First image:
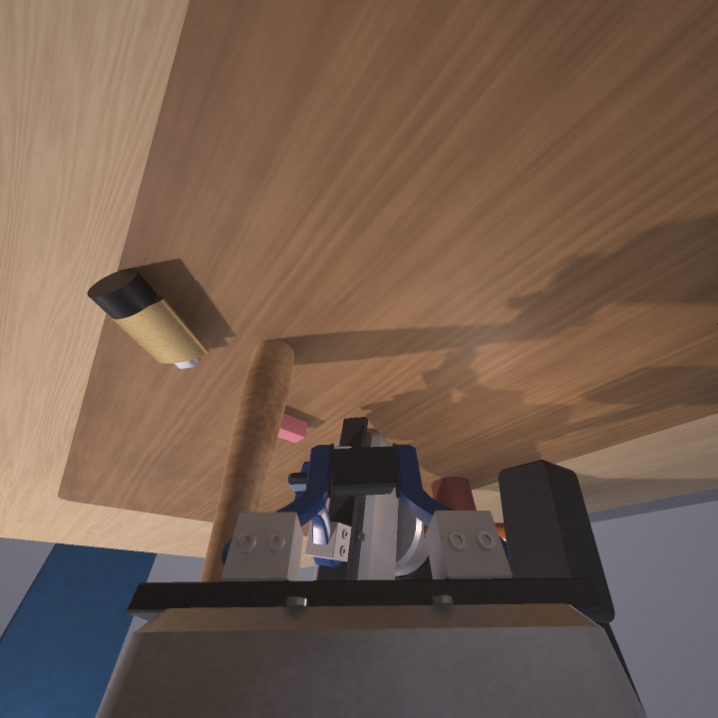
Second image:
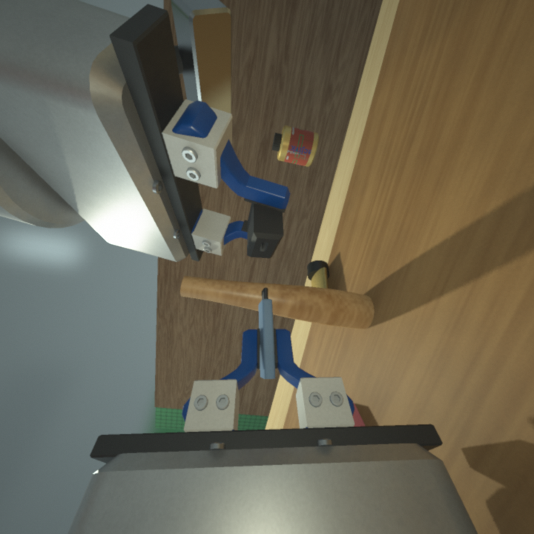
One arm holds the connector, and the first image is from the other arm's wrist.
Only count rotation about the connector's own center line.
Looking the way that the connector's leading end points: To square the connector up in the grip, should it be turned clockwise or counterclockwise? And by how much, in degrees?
10.0° counterclockwise
